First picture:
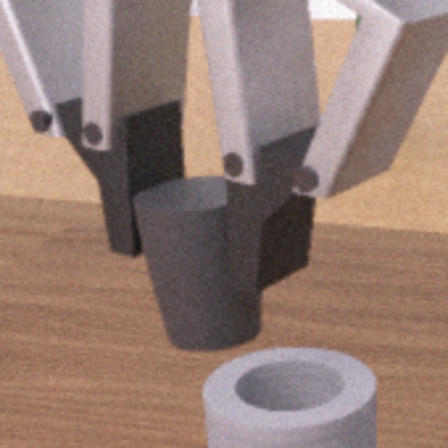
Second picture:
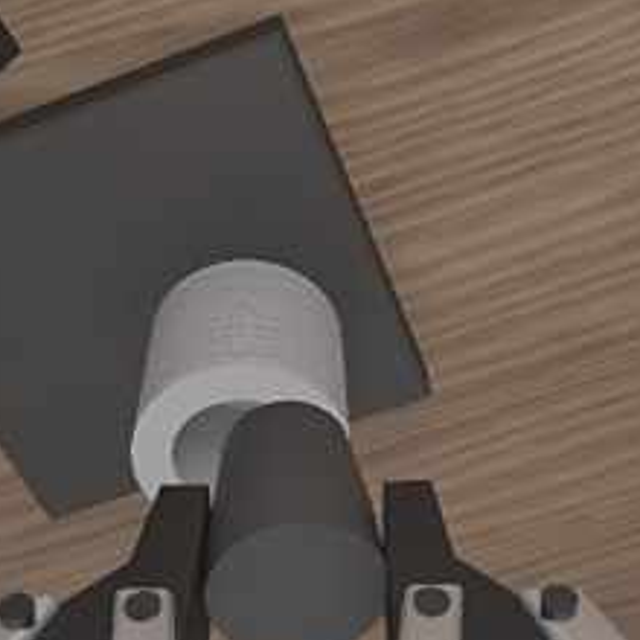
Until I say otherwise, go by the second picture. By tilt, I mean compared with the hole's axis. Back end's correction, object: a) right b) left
b
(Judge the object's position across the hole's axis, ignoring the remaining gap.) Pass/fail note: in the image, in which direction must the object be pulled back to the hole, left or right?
Left
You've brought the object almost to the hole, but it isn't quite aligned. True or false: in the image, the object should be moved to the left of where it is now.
True
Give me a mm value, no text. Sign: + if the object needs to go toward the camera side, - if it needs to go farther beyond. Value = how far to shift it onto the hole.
-14.0
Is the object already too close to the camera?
Yes
